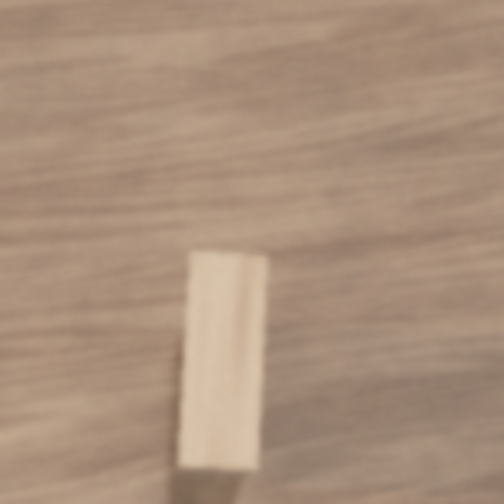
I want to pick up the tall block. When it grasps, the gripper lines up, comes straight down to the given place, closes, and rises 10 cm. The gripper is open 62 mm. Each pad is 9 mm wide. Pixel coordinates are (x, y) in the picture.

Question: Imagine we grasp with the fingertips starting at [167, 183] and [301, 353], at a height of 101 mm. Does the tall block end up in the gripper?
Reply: No.
